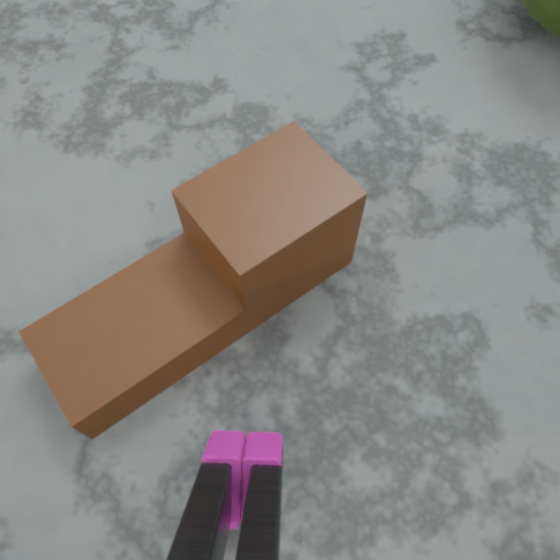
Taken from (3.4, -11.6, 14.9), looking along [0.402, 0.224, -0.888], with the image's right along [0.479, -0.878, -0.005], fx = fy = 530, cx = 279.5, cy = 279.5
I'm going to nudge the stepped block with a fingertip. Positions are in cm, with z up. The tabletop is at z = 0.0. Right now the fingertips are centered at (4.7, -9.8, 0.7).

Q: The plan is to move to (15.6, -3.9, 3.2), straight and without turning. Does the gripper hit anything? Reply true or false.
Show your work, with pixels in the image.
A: Path of the gripper's tip: (246, 464) to (254, 49)
Height above the table: 0.7 cm to 3.2 cm
After 2.8 cm, a finger hits the stepped block at (217, 329).
Answer: true

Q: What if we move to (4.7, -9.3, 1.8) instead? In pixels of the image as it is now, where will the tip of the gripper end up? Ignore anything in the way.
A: (224, 446)

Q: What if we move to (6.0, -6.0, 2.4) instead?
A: (139, 330)
